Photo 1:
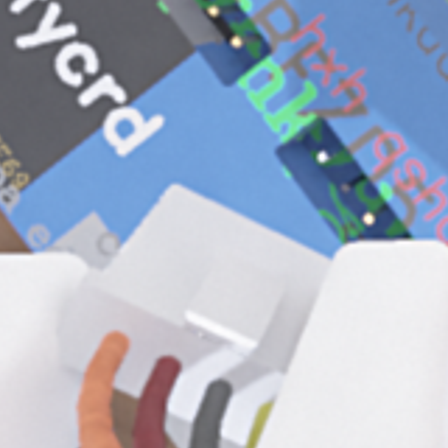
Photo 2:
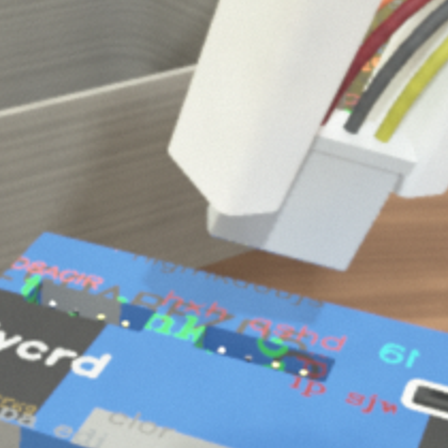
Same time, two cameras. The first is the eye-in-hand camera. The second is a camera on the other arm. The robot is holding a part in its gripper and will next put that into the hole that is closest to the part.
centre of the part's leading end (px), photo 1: [259, 259]
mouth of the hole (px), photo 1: [352, 206]
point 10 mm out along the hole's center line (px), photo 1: [317, 230]
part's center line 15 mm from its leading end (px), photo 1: [208, 352]
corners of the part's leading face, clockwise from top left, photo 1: [173, 180], [373, 278], [340, 334], [142, 239]
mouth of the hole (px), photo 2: [263, 352]
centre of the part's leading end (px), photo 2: [275, 240]
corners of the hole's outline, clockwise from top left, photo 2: [206, 324], [336, 358], [324, 383], [191, 346]
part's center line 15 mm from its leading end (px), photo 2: [322, 148]
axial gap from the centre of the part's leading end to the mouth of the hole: 19.5 mm
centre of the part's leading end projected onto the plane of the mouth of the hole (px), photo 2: [254, 357]
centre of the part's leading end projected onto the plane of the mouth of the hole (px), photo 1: [335, 209]

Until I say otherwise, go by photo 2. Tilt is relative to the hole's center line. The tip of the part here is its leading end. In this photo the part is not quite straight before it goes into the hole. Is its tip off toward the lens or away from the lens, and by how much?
Away from the lens, 4.4°

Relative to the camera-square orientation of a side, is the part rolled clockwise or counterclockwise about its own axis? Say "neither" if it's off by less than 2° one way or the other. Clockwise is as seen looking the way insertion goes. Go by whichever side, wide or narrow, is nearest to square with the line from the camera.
counterclockwise

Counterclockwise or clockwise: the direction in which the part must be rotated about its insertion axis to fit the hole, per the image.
clockwise

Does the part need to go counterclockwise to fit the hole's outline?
No

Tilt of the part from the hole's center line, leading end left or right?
left

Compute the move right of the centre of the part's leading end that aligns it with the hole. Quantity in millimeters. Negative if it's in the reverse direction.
1.2

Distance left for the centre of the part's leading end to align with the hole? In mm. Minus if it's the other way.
-1.2

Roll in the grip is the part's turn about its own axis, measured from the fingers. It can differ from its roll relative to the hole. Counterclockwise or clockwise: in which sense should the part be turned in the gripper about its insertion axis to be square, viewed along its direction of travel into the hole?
Counterclockwise

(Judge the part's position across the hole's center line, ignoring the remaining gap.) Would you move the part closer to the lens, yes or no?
No

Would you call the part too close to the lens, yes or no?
Yes

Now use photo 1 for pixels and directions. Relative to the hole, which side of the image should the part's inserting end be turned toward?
Right
